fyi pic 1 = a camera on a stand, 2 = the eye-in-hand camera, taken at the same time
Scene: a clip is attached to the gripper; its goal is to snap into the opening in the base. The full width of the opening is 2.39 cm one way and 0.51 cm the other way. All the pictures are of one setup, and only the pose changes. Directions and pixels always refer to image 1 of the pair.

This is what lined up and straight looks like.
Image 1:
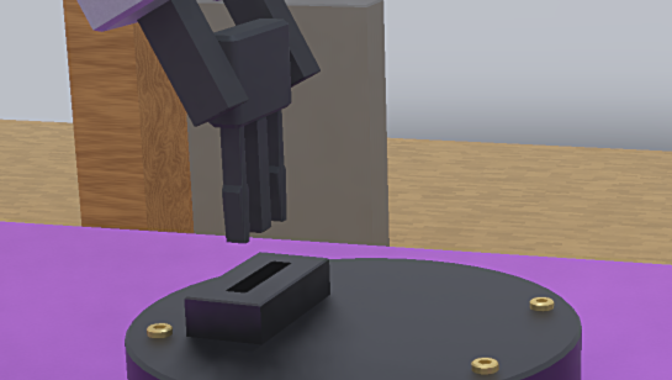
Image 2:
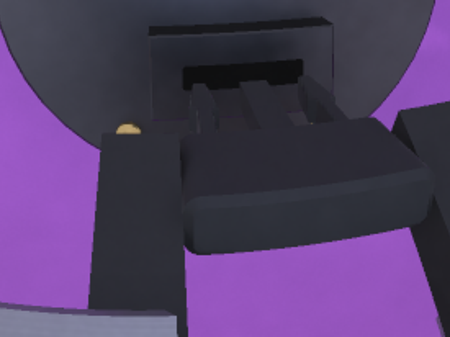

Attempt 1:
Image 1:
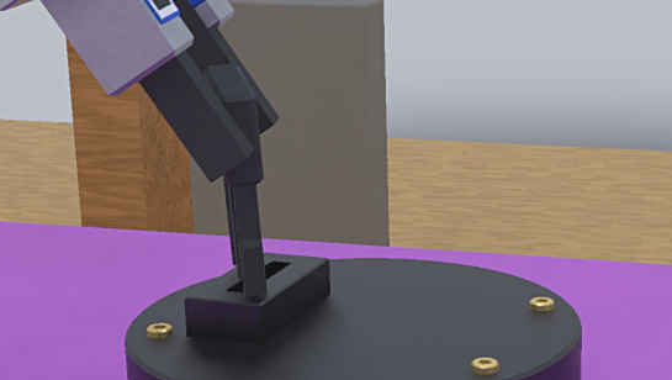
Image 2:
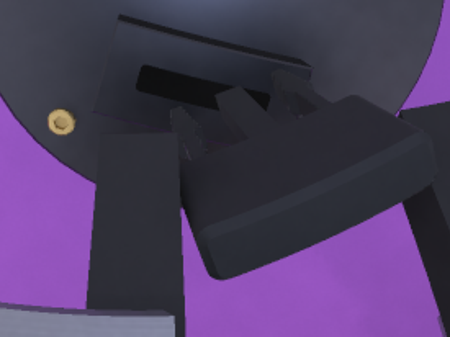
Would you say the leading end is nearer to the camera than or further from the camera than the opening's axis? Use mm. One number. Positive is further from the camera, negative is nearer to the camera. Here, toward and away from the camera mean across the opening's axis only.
-4.2
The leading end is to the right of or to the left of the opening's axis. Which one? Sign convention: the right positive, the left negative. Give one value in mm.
-2.2
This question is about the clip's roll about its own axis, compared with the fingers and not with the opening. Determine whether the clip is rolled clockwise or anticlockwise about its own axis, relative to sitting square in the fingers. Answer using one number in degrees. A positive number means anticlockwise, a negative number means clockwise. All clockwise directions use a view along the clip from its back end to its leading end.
16
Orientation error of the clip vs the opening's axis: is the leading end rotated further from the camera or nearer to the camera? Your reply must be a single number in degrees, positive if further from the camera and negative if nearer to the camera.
5

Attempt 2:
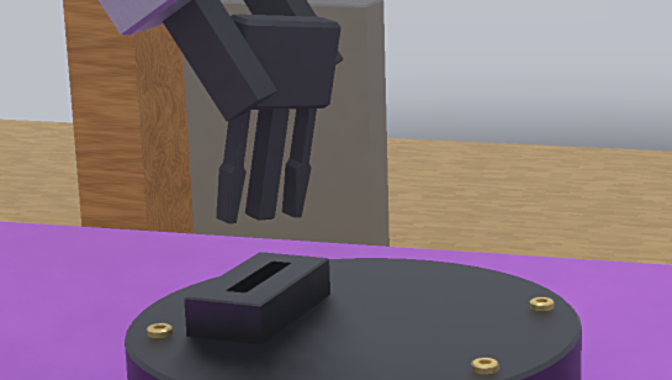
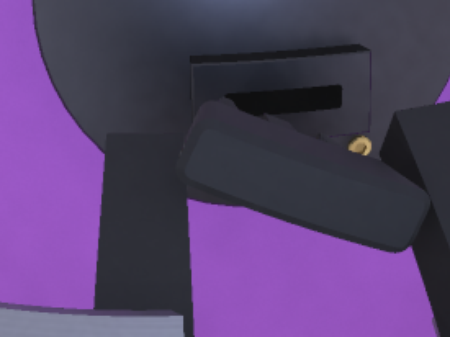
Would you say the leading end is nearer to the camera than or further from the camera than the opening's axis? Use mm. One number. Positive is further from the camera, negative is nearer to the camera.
4.8
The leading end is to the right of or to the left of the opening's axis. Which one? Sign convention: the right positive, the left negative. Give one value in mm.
0.7
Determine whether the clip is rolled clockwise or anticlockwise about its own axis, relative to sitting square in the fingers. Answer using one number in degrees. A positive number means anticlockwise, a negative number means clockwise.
-25

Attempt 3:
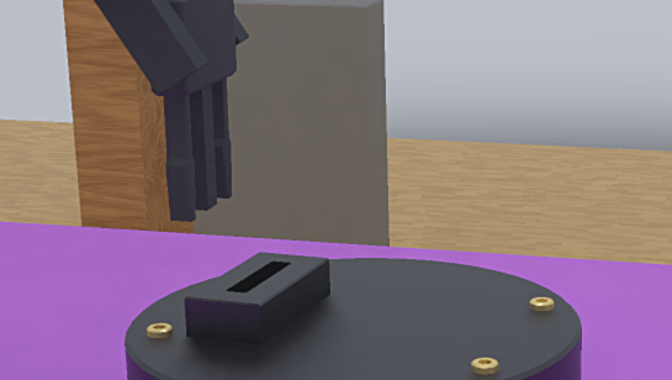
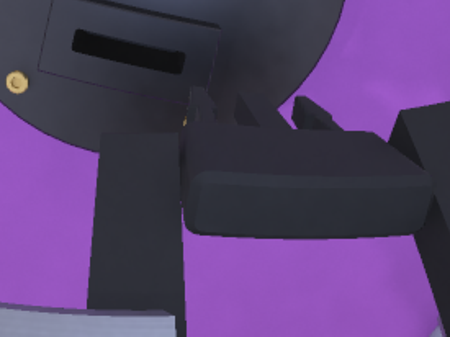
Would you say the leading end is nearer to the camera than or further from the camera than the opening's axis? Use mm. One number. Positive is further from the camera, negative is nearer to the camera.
-19.7
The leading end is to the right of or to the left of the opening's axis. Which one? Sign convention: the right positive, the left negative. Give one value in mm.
-11.2
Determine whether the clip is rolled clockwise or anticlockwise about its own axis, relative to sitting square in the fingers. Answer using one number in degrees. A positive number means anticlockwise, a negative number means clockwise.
-10
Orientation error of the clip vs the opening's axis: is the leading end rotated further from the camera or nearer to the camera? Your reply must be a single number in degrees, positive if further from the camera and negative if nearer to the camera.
0

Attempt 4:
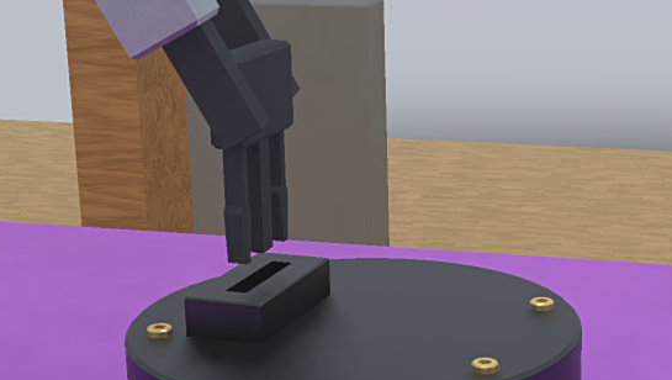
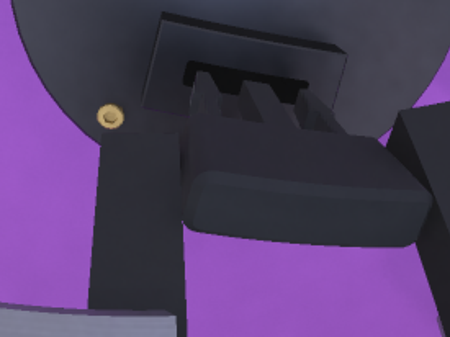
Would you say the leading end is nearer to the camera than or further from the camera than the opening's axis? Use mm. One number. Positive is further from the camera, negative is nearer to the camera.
-0.1
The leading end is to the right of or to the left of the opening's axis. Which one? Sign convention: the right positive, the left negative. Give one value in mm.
0.1
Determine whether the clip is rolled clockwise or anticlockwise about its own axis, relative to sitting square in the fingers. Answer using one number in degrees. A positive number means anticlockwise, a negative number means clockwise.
-15
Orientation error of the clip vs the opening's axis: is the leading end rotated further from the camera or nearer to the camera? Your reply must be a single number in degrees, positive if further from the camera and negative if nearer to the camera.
0

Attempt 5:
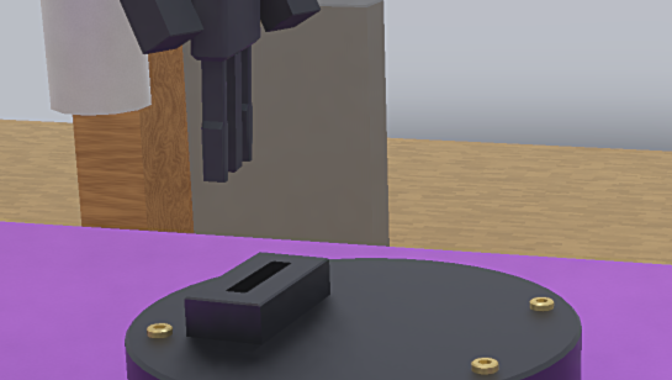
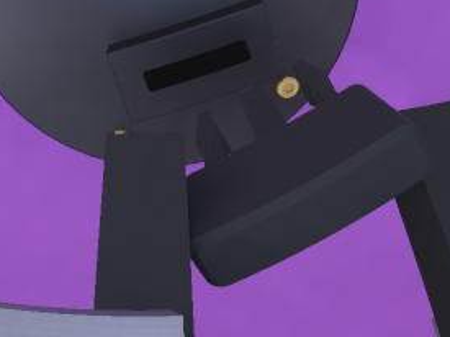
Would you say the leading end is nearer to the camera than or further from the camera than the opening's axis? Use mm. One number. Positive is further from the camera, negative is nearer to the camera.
-6.9
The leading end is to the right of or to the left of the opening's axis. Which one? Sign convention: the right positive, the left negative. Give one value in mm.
-5.4
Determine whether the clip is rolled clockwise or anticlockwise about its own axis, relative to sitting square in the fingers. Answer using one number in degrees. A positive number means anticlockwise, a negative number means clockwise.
27
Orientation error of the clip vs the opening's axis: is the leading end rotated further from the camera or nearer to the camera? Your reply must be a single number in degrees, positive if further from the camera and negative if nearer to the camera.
1
